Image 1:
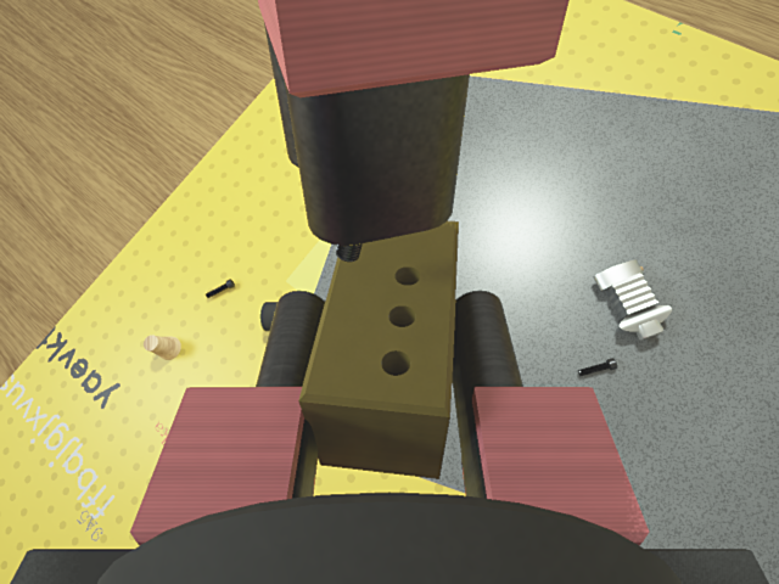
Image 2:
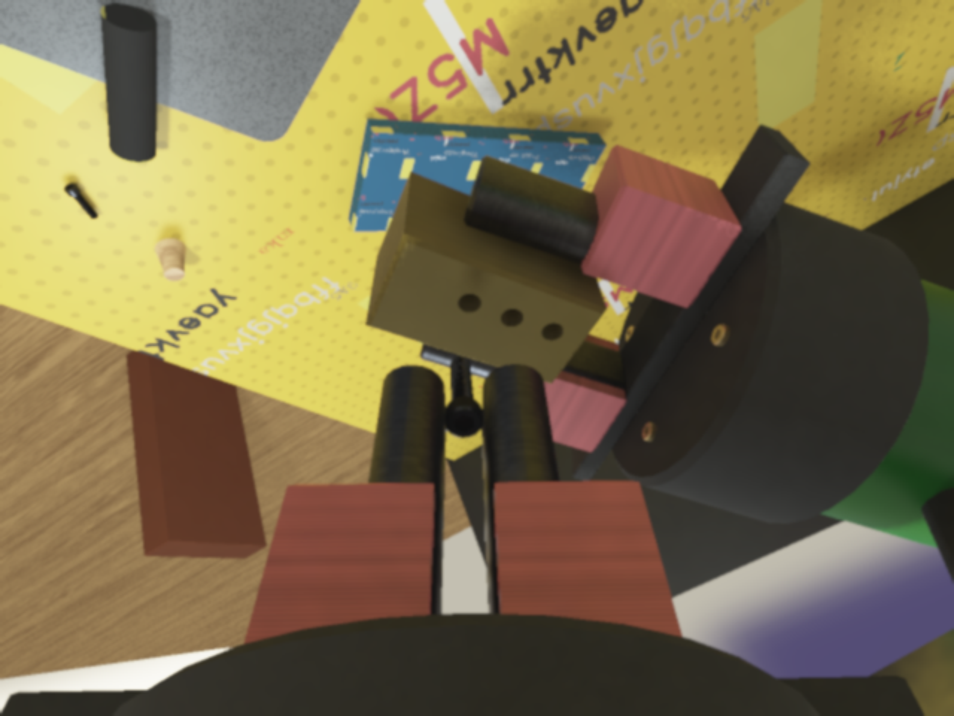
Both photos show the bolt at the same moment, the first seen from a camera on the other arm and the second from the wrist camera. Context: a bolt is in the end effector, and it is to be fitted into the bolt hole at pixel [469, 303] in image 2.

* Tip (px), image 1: (347, 254)
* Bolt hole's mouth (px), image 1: (407, 275)
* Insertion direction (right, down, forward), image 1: [0.02, 0.65, 0.76]
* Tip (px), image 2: (460, 365)
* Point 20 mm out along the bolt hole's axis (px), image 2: (472, 360)
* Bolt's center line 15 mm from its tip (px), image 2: (462, 398)
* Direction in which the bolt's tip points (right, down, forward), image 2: [-0.06, -0.47, 0.88]
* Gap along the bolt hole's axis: 8.1 mm
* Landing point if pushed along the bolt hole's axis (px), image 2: (459, 342)
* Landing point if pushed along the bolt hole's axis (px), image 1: (350, 280)
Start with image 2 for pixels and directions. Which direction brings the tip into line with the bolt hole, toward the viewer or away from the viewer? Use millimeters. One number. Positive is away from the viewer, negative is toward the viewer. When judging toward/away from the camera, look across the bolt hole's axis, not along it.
-12.0
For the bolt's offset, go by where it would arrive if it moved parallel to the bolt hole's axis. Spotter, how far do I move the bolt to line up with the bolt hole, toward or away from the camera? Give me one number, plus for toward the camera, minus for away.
+12.0 mm
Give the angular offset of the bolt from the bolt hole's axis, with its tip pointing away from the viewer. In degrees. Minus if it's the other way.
+14
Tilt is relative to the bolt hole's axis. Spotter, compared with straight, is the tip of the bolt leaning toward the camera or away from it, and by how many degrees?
Away from the camera, 14°
